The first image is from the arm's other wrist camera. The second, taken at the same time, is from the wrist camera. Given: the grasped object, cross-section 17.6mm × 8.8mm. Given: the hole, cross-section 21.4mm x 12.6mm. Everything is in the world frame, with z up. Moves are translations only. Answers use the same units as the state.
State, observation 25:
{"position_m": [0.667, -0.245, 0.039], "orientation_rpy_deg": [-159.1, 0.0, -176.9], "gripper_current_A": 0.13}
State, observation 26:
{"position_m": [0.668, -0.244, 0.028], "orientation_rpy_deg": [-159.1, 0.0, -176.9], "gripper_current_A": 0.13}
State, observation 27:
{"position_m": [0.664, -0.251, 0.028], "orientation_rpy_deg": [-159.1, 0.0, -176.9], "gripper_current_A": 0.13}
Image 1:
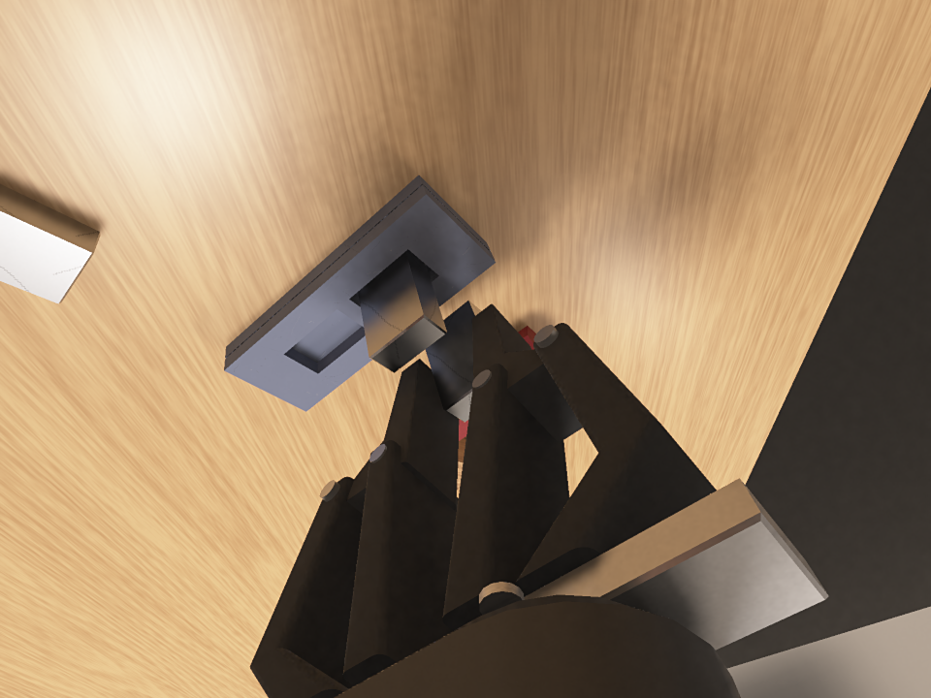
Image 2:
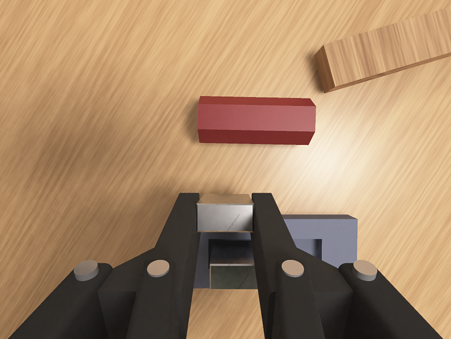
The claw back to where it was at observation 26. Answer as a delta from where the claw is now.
[0.004, 0.007, 0.000]

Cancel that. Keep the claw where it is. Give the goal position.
[0.664, -0.251, 0.028]
